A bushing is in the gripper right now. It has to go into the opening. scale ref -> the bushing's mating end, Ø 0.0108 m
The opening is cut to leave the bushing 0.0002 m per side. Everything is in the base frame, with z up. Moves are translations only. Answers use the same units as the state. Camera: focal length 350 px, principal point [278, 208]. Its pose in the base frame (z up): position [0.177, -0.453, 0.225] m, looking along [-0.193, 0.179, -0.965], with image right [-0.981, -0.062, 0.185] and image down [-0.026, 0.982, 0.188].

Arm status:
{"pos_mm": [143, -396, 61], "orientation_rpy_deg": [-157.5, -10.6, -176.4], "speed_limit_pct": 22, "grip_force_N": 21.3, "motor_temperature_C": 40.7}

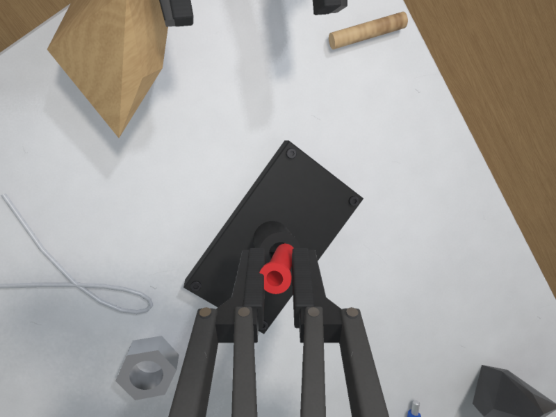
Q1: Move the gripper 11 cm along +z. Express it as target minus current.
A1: [0, 0, 110]
